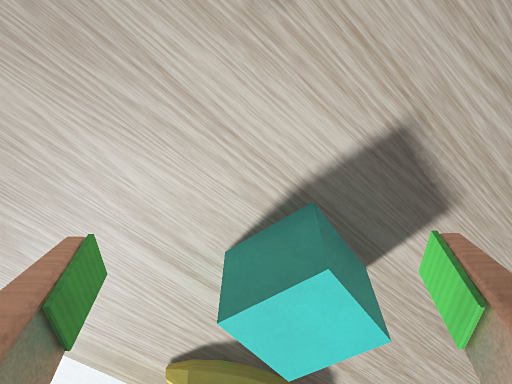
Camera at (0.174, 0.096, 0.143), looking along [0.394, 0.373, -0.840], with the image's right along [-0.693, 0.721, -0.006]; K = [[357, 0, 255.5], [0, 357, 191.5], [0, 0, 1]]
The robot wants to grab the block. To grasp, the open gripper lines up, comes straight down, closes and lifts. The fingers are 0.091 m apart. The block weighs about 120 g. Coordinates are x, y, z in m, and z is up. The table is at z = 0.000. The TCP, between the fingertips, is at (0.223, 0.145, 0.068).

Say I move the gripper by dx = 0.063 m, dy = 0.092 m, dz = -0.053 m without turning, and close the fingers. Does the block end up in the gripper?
No
